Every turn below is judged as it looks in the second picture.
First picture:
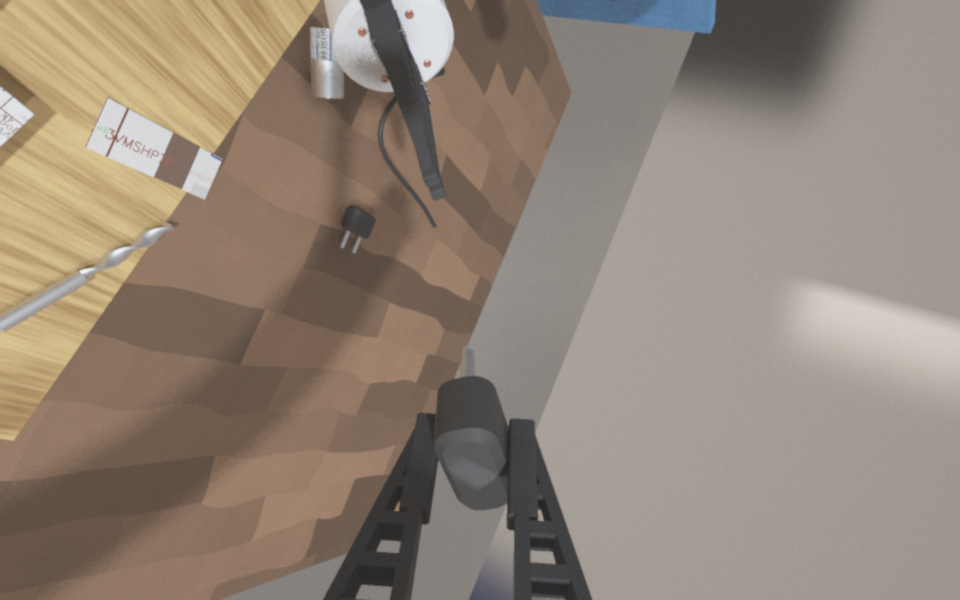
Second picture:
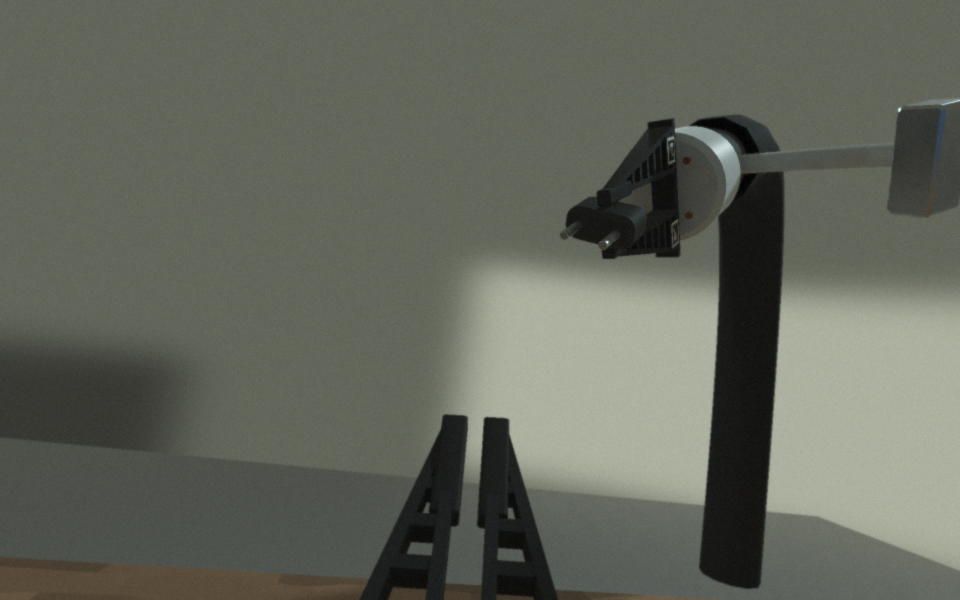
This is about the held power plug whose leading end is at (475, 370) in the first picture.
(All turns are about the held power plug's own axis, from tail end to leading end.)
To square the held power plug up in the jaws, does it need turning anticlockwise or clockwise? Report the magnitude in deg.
anticlockwise, 16°
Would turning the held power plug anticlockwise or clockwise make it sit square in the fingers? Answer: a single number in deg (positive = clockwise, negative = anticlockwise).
-16
